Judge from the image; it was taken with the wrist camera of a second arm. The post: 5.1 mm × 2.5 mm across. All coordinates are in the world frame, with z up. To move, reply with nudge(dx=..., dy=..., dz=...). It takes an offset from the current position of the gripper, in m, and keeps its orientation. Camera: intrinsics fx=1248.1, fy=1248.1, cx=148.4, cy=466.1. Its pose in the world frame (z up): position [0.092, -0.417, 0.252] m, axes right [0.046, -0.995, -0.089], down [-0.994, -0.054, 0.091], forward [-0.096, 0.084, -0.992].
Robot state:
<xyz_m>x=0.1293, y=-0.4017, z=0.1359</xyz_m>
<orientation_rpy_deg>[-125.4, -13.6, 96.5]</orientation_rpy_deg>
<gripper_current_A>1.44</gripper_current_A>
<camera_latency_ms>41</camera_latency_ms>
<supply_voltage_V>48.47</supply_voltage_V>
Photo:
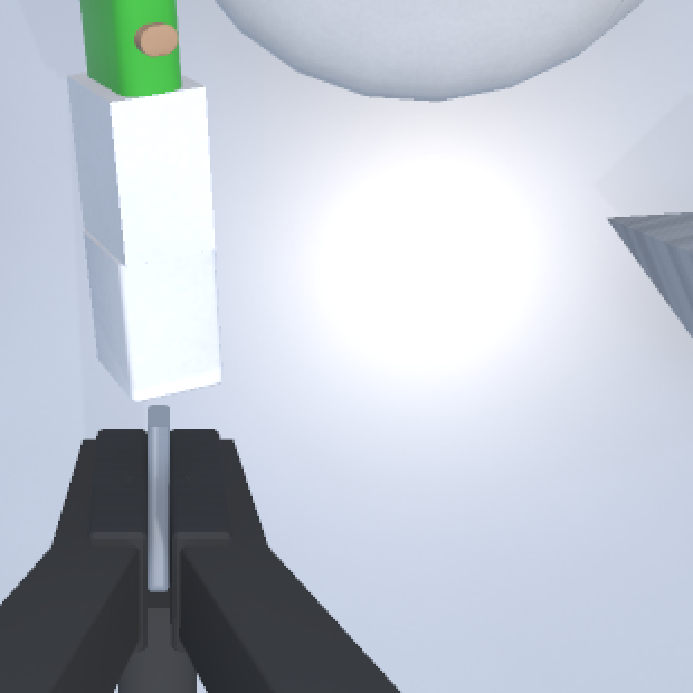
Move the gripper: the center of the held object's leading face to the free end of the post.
nudge(dx=-0.0052, dy=0.0004, dz=-0.0074)

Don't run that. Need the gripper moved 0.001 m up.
nudge(dx=0.0000, dy=0.0000, dz=0.0010)
